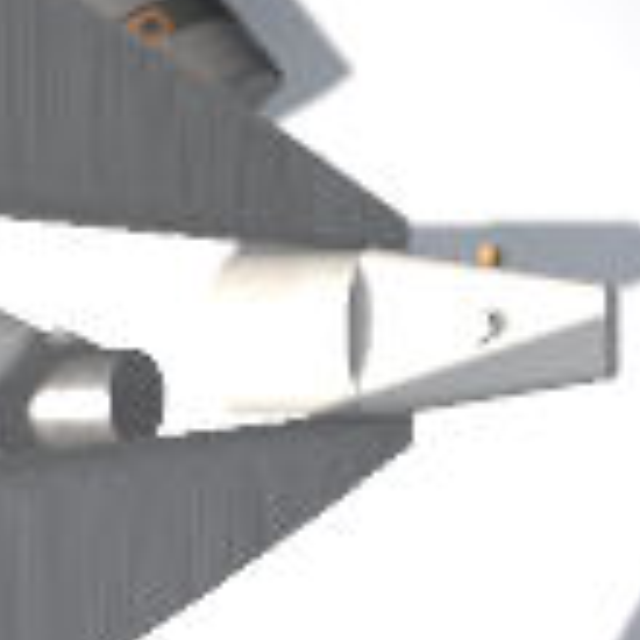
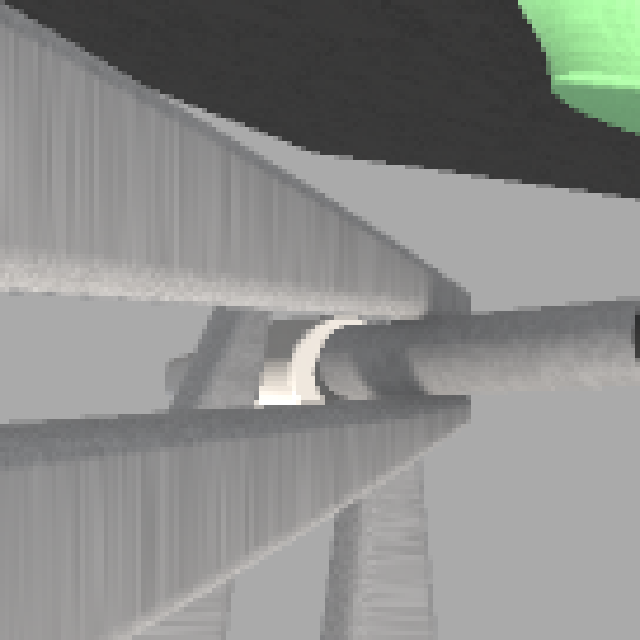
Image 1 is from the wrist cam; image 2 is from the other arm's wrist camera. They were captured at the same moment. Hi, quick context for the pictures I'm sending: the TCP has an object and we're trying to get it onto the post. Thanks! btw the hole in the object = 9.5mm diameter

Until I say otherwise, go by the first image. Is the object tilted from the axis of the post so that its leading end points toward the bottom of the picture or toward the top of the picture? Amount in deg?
0 deg

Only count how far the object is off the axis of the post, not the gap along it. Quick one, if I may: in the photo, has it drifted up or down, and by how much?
Up, 6.0 mm

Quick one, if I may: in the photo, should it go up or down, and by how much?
Down, 6.0 mm

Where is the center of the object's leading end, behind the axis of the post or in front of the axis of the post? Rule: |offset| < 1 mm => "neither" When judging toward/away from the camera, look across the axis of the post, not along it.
neither
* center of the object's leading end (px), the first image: (244, 333)
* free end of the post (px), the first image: (137, 399)
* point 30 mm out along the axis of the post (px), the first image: (469, 395)
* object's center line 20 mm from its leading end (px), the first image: (465, 332)
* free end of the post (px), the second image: (354, 362)
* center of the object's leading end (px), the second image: (348, 373)
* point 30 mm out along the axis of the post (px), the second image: (209, 372)
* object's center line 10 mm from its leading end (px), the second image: (300, 375)
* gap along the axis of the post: 9.6 mm
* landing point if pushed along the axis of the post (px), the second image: (397, 370)
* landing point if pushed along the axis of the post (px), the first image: (136, 334)
